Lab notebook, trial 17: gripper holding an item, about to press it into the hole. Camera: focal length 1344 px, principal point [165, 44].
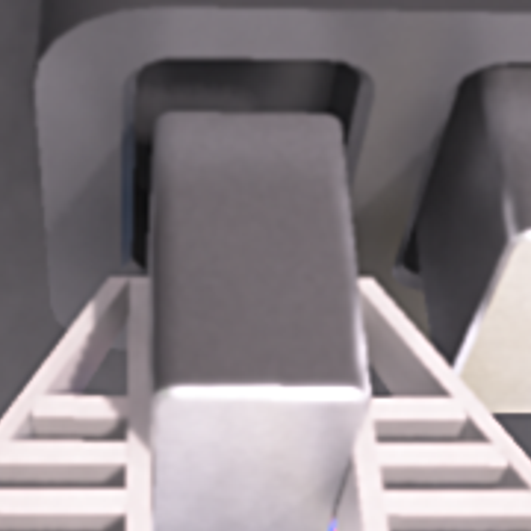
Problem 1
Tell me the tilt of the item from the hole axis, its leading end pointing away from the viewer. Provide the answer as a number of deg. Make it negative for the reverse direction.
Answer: 2
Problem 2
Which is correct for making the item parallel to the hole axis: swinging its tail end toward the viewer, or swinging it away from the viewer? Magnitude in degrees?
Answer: 2° away
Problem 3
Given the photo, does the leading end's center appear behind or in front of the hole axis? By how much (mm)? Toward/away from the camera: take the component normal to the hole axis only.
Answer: 1.2 mm behind
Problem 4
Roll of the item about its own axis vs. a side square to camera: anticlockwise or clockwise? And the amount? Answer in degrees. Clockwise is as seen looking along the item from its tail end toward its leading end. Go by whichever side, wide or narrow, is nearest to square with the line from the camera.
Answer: 5° clockwise
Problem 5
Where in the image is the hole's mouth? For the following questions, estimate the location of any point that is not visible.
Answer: [236, 187]
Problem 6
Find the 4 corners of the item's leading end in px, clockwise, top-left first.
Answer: [159, 110], [337, 113], [298, 306], [151, 304]
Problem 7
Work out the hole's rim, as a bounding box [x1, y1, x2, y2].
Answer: [131, 64, 368, 284]
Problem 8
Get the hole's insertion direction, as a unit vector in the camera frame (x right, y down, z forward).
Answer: [0.00, -0.77, 0.64]
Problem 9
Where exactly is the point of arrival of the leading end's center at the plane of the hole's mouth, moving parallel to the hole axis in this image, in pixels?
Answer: [234, 194]
